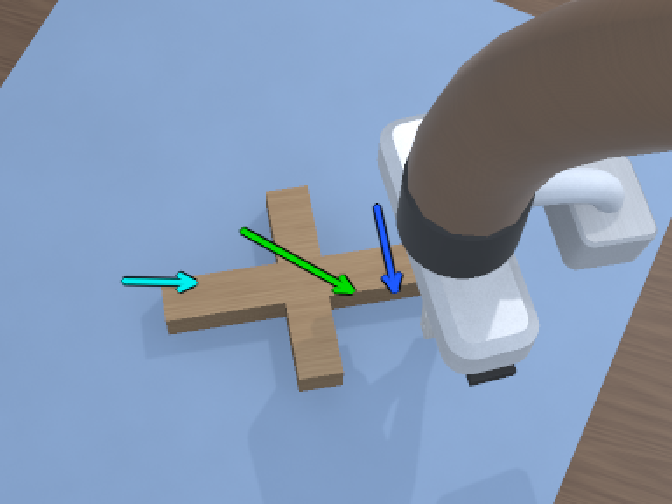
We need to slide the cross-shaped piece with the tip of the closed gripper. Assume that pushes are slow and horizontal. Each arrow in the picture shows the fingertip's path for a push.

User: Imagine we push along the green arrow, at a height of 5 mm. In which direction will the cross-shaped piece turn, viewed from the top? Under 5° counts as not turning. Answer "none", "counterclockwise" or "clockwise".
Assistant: clockwise
